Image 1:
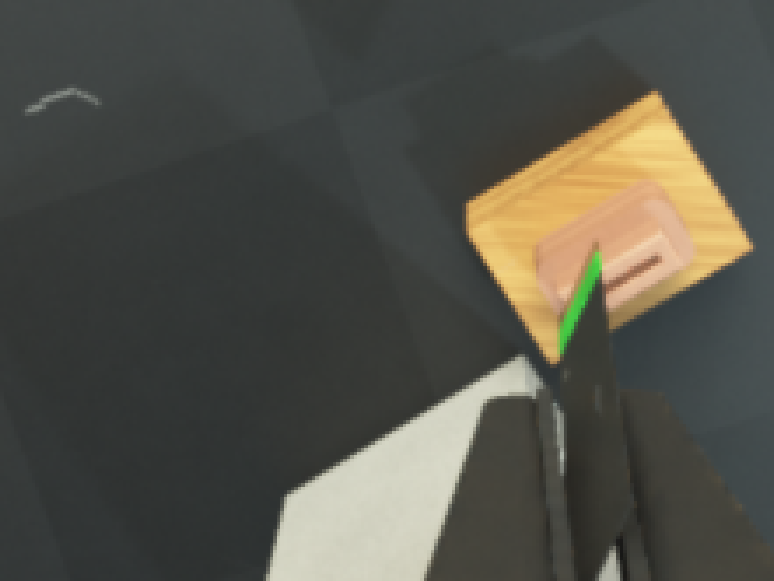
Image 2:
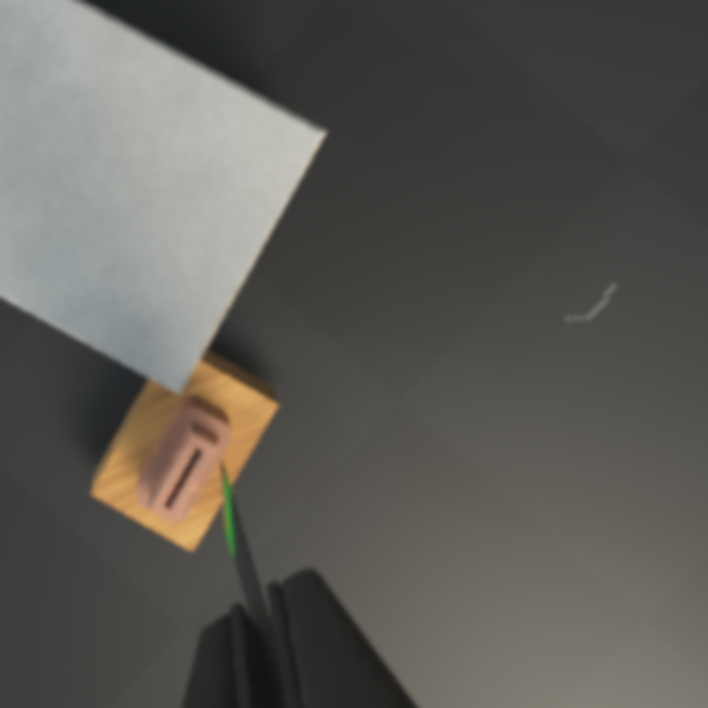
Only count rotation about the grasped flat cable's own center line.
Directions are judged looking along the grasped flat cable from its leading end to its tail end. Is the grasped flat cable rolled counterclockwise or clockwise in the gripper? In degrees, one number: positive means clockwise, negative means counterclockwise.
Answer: -29
